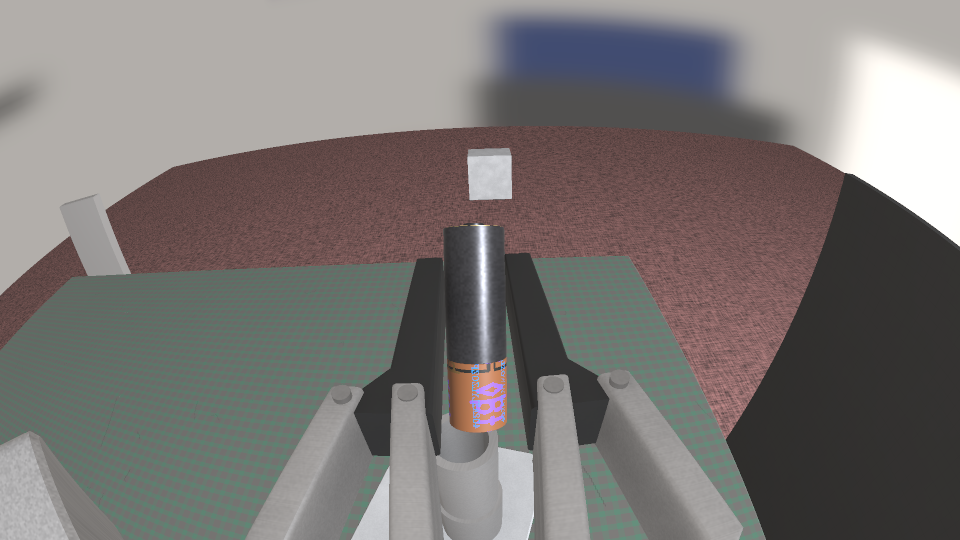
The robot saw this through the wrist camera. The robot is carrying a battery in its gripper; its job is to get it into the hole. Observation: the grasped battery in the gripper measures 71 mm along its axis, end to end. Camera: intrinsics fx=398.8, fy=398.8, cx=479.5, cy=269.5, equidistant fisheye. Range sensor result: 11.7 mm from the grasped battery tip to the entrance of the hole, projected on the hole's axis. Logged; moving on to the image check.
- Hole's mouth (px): (460, 439)
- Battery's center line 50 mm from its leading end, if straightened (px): (471, 316)

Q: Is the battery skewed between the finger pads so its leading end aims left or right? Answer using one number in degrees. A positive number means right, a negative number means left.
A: -2
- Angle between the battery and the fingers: 121°
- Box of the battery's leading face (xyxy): [449, 411, 506, 433]
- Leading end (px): (478, 421)

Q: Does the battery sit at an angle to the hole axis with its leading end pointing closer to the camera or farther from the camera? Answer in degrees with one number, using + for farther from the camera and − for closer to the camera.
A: -30

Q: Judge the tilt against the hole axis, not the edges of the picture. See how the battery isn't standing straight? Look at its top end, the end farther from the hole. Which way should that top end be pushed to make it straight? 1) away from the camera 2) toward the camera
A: 2
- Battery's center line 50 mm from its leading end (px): (474, 285)

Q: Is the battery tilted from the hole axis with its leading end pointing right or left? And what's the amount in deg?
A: Left, 3°

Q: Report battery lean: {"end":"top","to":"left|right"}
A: {"end":"top","to":"right"}
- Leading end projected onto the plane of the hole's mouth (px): (479, 438)
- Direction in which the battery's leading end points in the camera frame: [0.02, 1.00, 0.03]
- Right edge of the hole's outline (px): (488, 436)
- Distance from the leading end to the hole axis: 7.2 mm
